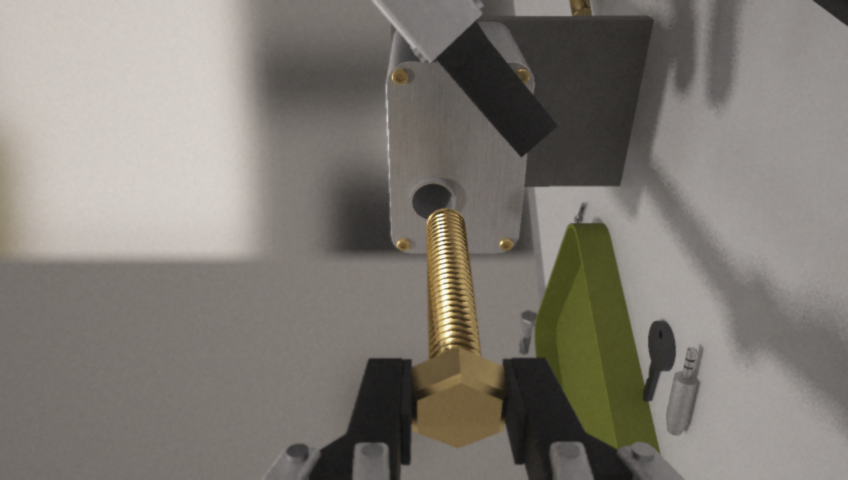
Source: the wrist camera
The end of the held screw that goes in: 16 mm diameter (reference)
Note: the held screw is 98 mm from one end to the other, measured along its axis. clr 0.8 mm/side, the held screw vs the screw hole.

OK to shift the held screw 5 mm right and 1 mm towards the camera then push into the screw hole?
No. That move goes the wrong way. Shift the held screw 5 mm left and 1 mm towards the camera. Then push it straight in.
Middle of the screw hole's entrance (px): (432, 202)
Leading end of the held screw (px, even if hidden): (445, 224)
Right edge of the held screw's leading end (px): (463, 223)
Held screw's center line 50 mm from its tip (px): (451, 302)
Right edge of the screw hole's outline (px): (453, 201)
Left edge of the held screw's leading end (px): (428, 225)
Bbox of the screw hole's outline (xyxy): [412, 183, 453, 219]
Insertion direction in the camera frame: [0.00, -0.54, 0.84]
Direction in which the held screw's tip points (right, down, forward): [0.00, -0.54, 0.84]
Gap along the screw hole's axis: 17 mm
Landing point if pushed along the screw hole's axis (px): (444, 204)
